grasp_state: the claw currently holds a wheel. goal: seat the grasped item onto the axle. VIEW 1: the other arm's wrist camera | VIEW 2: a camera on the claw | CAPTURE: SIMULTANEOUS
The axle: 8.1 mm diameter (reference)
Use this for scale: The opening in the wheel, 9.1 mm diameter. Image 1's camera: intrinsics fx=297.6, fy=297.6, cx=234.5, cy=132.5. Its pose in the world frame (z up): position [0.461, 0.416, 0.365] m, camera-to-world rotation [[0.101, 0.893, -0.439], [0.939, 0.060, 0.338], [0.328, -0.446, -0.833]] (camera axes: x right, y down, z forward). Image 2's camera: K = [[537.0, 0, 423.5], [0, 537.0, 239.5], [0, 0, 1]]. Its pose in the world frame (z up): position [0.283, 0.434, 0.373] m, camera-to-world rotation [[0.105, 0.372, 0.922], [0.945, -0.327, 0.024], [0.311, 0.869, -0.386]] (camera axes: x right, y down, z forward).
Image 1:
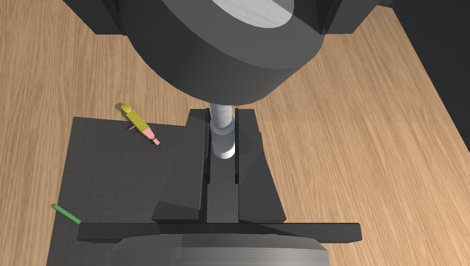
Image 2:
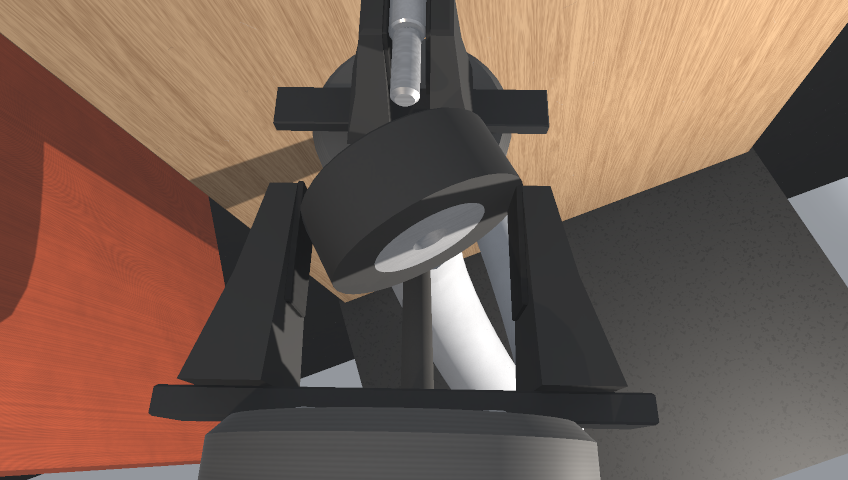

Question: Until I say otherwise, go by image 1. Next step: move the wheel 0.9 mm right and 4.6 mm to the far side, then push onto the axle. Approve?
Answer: No. That move goes the wrong way. Swing the wheel's rear end 28° left and 5° to the far side, pivoting on its leading end. Shift the wheel 0.9 mm right and 4.6 mm to the near side. Then slide it straight on.
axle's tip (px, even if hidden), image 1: (219, 92)
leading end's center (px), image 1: (211, 27)
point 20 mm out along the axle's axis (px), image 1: (216, 53)
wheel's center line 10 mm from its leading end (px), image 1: (227, 1)
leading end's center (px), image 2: (395, 176)
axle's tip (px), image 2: (404, 100)
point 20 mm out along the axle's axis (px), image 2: (402, 165)
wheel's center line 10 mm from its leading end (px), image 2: (413, 209)
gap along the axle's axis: 25.7 mm
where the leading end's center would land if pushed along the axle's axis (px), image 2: (398, 89)
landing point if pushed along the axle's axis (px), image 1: (216, 81)

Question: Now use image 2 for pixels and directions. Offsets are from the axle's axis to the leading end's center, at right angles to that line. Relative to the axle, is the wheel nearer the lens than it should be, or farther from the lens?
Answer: Nearer

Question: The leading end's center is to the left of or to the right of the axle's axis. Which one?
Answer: left

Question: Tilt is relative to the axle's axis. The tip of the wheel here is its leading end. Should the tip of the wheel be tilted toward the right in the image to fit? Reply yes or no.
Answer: yes

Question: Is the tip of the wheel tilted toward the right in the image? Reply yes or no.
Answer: no
